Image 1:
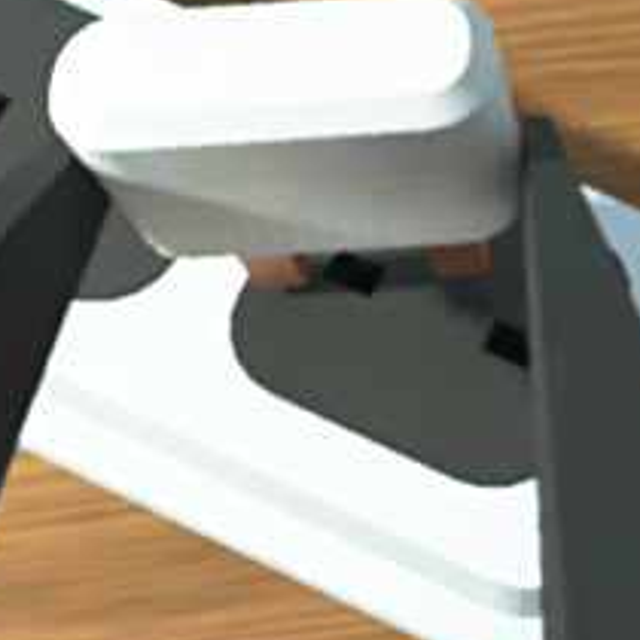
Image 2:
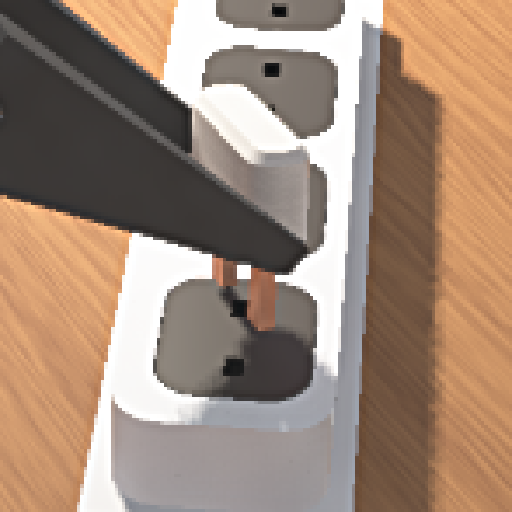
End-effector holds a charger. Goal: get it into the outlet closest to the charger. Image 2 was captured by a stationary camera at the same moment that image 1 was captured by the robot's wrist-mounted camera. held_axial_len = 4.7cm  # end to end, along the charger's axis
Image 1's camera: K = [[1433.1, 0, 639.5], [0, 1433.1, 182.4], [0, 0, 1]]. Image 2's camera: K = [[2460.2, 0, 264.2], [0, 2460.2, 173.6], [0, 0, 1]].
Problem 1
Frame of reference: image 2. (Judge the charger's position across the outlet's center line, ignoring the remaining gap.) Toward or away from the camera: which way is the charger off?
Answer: Away from the camera

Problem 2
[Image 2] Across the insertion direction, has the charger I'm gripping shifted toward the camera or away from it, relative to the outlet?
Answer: It has shifted away from the camera.

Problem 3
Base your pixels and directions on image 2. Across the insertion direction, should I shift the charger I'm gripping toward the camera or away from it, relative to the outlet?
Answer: I should shift it toward the camera.

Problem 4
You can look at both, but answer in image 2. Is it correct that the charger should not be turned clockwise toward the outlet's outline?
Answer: No

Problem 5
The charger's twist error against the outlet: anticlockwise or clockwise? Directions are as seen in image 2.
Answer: The twist error is anticlockwise.

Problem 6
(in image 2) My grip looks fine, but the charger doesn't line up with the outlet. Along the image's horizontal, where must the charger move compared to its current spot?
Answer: To the left of it.

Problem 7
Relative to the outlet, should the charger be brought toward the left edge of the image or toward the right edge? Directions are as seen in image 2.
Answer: It should be brought toward the left edge.

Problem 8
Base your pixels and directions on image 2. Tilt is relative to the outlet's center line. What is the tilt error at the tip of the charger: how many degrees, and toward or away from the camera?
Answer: 8° toward the camera
